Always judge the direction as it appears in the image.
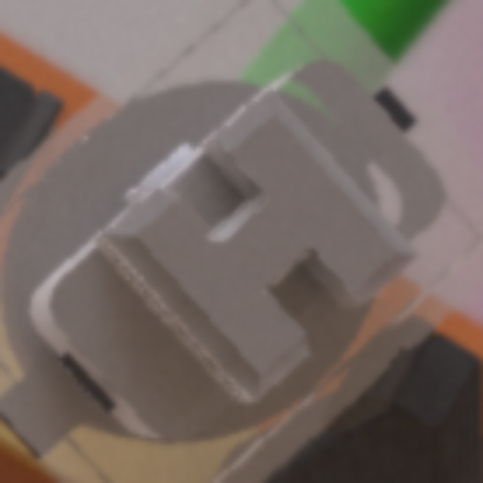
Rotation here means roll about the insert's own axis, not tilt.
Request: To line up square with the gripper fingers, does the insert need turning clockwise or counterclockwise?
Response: Counterclockwise
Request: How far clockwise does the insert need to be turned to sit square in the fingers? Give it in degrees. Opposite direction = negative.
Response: -17
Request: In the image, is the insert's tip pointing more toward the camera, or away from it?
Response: Toward
